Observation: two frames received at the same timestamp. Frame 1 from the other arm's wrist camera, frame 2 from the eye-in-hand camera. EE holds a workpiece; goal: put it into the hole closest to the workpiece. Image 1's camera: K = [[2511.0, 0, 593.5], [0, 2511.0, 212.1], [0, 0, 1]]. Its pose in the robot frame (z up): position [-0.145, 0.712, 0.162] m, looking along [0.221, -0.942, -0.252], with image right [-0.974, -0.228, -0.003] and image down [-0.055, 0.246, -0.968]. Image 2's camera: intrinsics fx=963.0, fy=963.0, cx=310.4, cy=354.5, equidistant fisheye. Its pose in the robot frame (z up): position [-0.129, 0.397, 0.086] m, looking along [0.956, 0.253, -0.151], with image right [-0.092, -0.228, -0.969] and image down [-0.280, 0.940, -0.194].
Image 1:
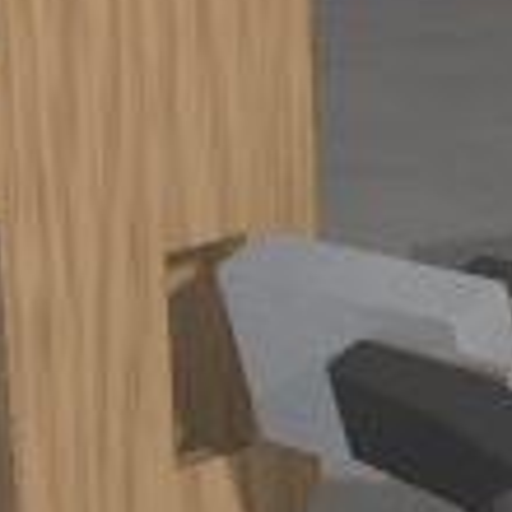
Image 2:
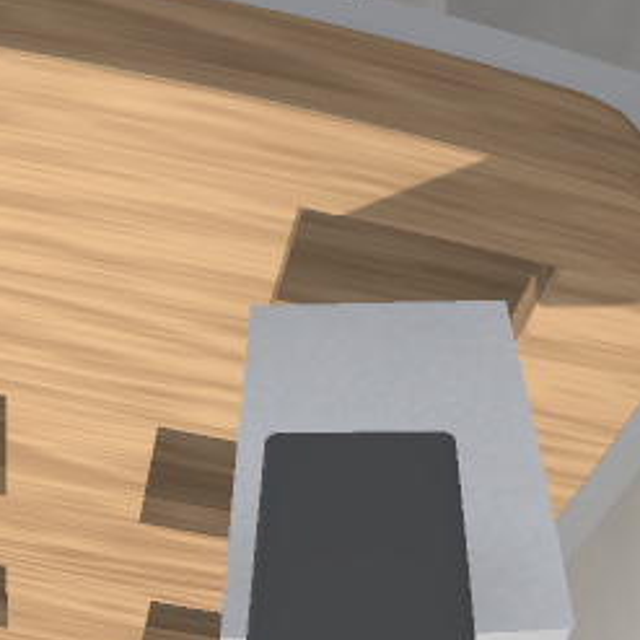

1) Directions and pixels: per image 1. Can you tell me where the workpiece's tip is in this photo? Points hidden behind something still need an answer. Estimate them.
[266, 335]

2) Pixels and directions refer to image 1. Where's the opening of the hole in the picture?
[214, 353]

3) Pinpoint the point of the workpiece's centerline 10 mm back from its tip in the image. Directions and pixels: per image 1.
[322, 349]

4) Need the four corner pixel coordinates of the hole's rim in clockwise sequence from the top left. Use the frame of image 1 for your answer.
[168, 256], [249, 235], [257, 446], [178, 472]

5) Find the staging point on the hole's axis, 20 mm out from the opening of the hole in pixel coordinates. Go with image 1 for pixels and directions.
[315, 385]

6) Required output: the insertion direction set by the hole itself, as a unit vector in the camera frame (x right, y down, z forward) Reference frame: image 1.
[-0.74, -0.17, 0.65]

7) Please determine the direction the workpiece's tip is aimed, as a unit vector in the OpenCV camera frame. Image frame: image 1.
[-0.79, -0.15, 0.60]

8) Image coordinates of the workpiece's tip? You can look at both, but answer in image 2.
[378, 340]

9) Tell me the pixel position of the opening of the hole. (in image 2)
[415, 286]

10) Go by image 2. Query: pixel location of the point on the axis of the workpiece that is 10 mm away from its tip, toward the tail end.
[382, 406]

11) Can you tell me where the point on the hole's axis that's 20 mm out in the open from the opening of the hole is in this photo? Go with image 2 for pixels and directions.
[425, 418]

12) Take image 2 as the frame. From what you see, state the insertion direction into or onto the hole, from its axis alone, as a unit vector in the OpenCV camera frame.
[0.03, -0.70, 0.71]

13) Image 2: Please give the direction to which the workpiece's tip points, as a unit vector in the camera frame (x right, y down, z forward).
[0.01, -0.65, 0.76]

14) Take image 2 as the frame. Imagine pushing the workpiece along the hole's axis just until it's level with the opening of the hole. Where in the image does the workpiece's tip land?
[376, 276]

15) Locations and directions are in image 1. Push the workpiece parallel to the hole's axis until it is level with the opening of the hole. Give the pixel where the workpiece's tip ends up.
[214, 319]

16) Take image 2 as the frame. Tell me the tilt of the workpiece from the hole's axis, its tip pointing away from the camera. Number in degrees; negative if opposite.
4

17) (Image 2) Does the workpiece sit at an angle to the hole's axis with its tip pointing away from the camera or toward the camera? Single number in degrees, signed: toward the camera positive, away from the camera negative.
-4

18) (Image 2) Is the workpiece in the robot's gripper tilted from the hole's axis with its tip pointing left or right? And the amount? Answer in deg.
1 degree left

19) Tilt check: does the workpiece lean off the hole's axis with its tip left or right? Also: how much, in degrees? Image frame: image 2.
1 degree left

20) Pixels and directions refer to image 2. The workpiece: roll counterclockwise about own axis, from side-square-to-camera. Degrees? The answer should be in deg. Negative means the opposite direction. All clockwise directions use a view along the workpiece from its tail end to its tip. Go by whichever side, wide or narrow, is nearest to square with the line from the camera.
-3

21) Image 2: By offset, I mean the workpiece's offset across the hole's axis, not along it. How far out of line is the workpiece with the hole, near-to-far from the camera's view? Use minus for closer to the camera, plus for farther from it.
-2 mm

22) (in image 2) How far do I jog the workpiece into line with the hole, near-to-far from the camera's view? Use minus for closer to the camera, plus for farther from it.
+2 mm

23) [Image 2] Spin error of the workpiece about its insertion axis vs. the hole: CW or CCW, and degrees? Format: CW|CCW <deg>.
CCW 17

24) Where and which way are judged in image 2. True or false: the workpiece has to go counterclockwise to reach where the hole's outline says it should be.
False.

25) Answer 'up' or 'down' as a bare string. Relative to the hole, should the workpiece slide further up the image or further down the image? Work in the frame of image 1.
down

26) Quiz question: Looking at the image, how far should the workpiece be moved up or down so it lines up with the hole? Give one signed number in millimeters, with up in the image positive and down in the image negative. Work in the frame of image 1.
-4 mm
